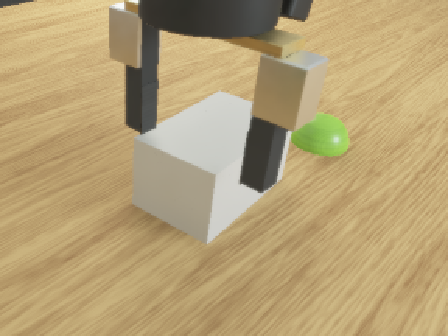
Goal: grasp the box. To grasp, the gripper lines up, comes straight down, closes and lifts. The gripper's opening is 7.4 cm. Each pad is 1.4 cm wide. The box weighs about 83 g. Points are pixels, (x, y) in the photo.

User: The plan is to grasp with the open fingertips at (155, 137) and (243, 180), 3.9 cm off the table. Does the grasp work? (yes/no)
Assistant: yes
